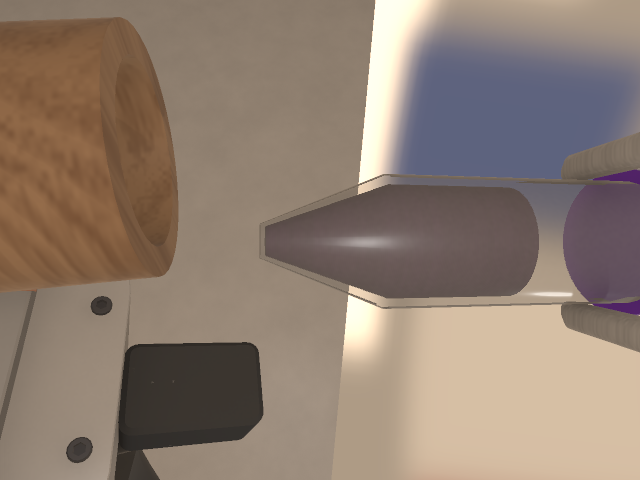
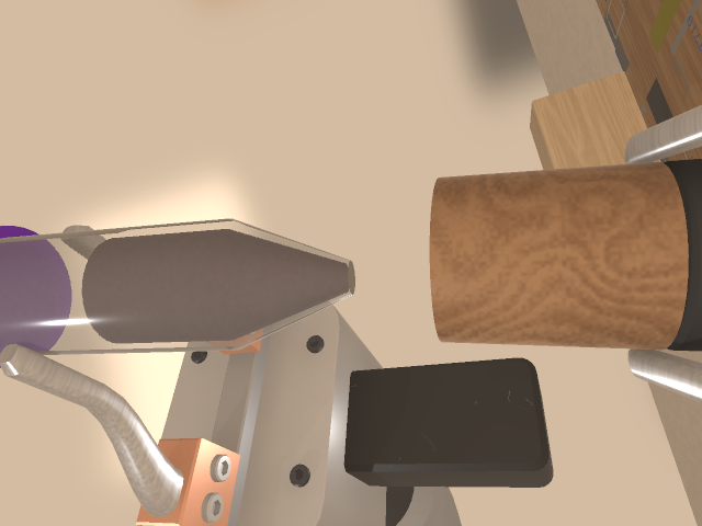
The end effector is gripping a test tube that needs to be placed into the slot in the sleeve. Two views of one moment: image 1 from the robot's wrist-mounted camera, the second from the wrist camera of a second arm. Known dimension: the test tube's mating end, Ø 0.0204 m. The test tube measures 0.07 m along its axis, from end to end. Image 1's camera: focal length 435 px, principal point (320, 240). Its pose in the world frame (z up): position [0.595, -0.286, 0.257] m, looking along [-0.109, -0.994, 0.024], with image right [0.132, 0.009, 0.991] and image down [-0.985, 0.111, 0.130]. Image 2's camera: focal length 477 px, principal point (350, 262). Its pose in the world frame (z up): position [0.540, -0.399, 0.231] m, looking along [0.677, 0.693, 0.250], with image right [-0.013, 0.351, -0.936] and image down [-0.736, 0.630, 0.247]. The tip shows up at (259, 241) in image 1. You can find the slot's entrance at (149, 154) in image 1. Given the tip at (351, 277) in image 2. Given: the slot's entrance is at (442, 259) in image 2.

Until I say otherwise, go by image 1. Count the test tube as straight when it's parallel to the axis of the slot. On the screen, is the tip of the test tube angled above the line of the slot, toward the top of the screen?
Yes
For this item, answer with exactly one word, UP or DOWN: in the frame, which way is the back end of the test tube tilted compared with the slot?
DOWN
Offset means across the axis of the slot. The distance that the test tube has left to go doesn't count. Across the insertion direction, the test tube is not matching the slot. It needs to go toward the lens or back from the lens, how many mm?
Toward the lens, 11 mm.
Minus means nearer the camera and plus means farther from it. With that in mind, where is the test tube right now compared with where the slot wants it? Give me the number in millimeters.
+11 mm
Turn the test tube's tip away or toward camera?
away
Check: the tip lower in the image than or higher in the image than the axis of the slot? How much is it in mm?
lower, 12 mm
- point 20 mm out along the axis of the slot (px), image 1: (321, 142)
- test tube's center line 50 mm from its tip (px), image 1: (565, 241)
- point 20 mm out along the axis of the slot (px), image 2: (333, 261)
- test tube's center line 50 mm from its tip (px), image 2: (63, 293)
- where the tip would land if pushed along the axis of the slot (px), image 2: (427, 277)
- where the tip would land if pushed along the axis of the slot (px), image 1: (180, 248)
